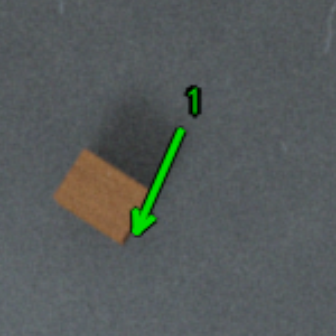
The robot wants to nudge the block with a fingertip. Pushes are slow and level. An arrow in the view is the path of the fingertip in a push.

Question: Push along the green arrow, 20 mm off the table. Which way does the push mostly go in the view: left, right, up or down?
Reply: down

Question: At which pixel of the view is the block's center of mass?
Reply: [104, 198]

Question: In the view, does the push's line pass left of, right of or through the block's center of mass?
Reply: Right of it

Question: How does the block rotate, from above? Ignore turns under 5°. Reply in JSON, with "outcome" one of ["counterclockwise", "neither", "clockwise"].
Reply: {"outcome": "clockwise"}
